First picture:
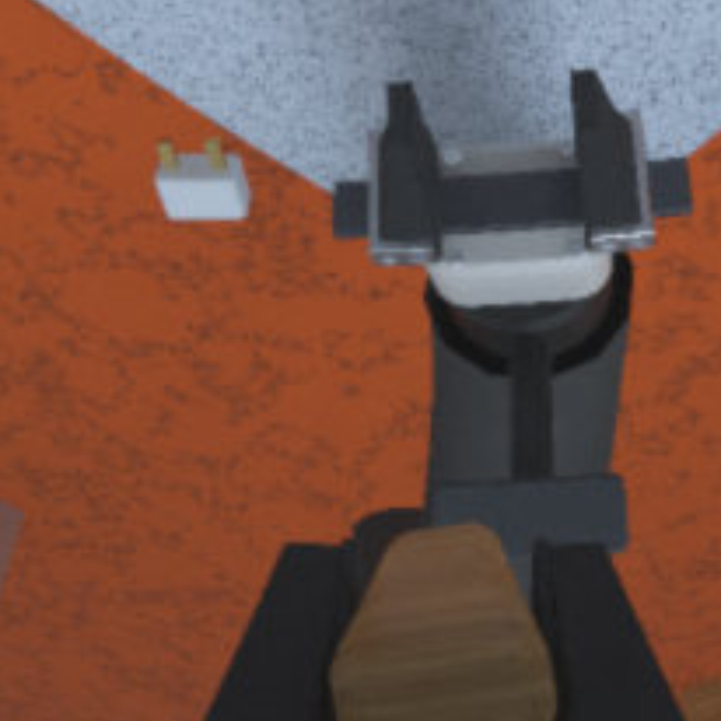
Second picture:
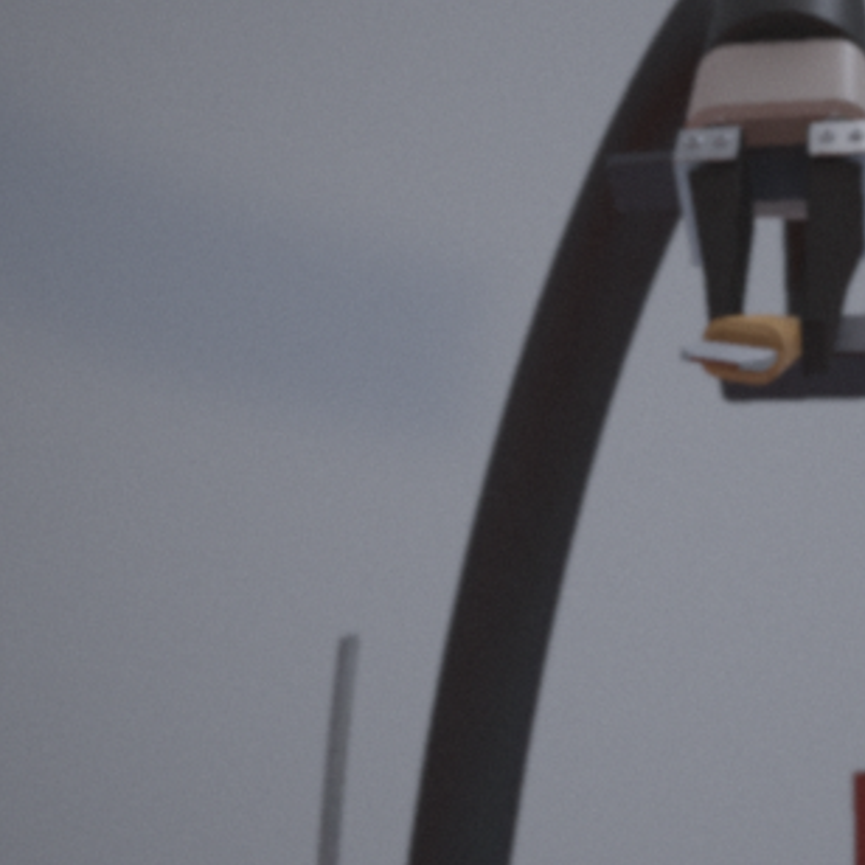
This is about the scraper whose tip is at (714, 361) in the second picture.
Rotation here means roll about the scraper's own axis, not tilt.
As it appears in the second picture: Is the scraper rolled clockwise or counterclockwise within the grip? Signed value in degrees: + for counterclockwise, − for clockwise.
-9.6
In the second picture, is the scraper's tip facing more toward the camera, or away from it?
Toward
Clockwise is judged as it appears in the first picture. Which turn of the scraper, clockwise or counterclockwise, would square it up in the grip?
Clockwise
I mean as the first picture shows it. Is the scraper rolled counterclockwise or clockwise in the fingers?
Counterclockwise
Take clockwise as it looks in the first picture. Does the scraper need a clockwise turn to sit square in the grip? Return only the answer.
Yes
